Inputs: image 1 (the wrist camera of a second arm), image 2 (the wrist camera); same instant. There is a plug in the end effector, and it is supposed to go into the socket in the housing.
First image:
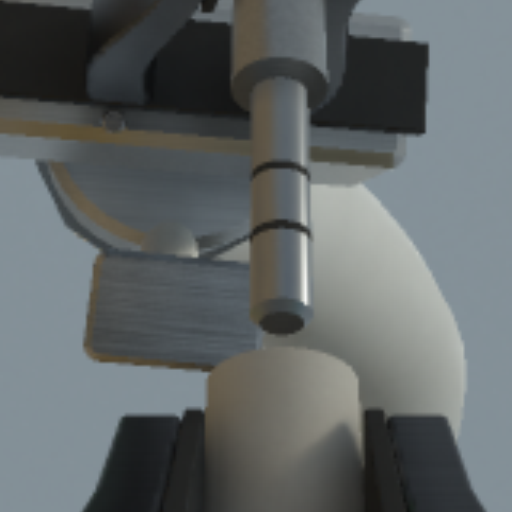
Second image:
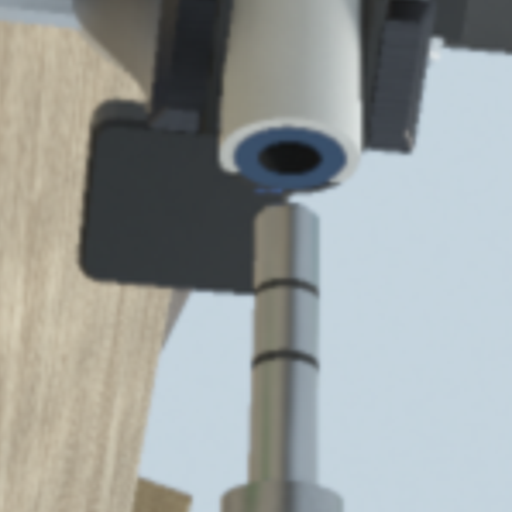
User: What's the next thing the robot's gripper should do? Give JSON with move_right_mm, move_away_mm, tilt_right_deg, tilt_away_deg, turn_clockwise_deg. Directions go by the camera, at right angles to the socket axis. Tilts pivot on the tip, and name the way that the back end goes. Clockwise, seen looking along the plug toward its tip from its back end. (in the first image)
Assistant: {"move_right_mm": 0.0, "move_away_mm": 0.0, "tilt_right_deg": 0, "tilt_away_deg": 0, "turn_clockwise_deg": 0}
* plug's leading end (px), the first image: (281, 323)
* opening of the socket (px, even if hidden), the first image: (282, 385)
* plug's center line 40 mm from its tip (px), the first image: (278, 23)
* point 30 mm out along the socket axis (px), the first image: (279, 134)
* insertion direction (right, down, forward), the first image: [0.01, 0.70, -0.71]
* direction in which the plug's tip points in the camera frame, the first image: [0.01, 0.70, -0.71]
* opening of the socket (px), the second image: (289, 158)
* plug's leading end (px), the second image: (288, 213)
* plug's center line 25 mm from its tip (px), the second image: (283, 449)
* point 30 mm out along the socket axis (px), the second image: (283, 433)
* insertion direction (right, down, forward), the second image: [0.02, -0.85, 0.52]
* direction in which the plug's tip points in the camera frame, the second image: [0.02, -0.85, 0.52]
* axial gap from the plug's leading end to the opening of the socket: 6.6 mm
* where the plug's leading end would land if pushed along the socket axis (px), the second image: (289, 158)
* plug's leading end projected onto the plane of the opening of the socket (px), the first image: (282, 385)
